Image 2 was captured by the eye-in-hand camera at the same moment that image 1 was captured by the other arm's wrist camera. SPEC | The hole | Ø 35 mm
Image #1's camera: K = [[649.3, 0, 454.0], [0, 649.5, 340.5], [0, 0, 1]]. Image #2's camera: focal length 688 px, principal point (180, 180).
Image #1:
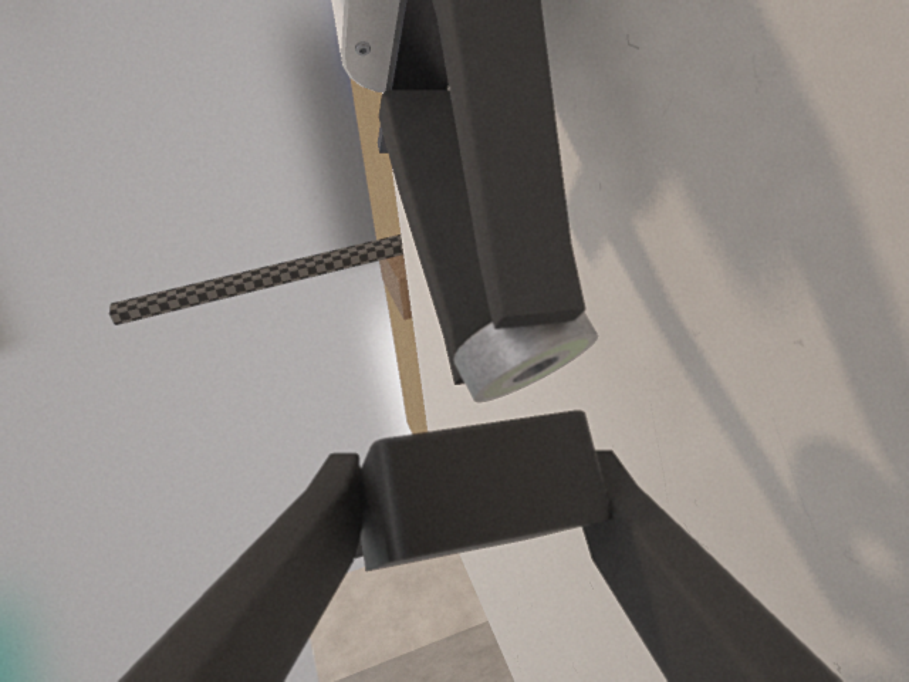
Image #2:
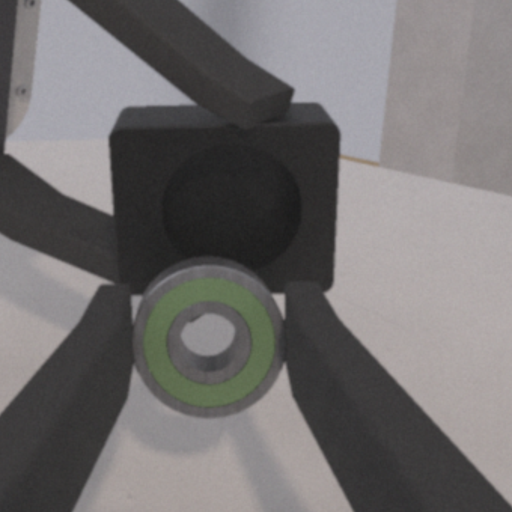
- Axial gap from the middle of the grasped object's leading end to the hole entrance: 16.1 mm
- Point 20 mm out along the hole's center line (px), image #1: (436, 373)
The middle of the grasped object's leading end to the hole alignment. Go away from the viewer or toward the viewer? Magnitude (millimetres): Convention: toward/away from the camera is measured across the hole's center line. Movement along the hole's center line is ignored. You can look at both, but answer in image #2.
Toward, 23.3 mm
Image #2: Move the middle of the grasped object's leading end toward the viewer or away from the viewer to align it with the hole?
Toward
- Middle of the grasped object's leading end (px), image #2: (207, 328)
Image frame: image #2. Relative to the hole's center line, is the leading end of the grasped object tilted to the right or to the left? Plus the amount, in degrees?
Left, 2 deg
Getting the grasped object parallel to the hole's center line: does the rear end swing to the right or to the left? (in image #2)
Left
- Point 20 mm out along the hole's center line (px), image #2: (235, 244)
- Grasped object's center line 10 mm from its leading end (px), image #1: (517, 334)
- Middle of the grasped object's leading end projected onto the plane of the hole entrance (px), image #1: (551, 432)
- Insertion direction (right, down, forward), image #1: [0.19, 0.93, -0.32]
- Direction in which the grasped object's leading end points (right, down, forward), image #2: [0.00, -0.07, 1.00]
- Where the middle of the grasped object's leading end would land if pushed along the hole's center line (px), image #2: (206, 296)
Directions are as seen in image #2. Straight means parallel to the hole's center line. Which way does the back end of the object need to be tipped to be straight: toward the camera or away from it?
The back end needs to be tipped away from the camera.
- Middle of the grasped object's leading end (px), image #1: (536, 369)
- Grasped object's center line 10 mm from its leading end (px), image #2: (209, 341)
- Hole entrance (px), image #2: (231, 211)
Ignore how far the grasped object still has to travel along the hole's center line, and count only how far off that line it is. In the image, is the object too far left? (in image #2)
Yes
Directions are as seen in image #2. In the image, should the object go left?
No
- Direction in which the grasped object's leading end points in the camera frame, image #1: [0.44, 0.86, -0.27]
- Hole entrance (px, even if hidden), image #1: (451, 452)
